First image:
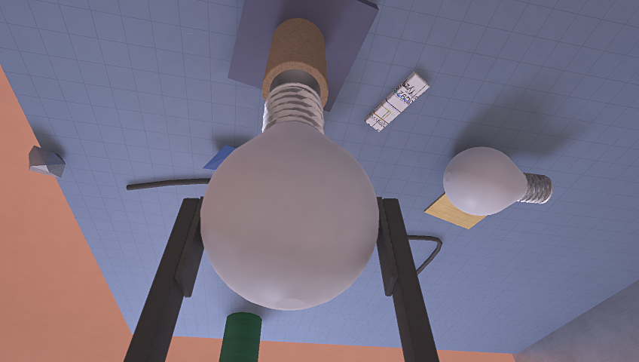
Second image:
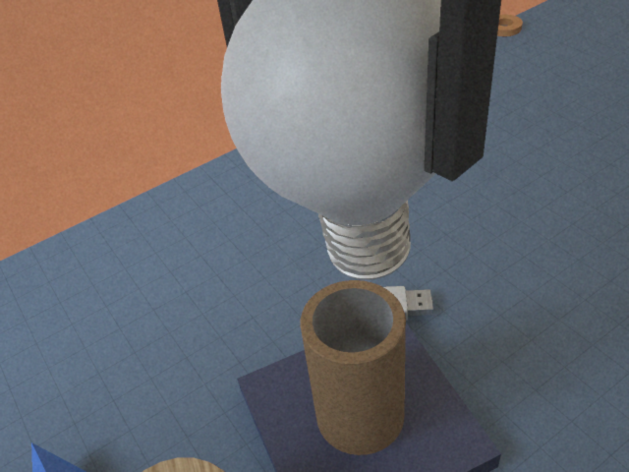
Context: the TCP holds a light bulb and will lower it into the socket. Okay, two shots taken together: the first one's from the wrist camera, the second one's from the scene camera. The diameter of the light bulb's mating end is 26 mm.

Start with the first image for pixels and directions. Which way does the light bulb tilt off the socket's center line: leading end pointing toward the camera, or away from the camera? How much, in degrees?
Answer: 7° toward
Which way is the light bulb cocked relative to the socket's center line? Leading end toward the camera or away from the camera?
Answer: Toward
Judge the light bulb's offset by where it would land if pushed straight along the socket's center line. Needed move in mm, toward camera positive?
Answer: -9.1 mm
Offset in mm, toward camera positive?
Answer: 9.1 mm
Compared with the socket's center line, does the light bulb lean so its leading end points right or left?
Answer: Left
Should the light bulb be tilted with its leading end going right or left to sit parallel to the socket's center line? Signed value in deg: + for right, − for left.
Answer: 2
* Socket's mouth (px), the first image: (295, 93)
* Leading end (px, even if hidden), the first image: (294, 105)
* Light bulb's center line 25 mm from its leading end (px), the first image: (293, 144)
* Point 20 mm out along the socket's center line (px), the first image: (293, 114)
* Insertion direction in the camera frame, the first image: [-0.02, -0.70, 0.72]
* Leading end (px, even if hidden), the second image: (369, 248)
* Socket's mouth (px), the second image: (352, 318)
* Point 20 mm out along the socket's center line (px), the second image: (349, 278)
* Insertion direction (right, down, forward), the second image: [0.09, 0.71, 0.70]
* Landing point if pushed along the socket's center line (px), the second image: (371, 303)
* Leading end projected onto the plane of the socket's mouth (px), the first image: (295, 77)
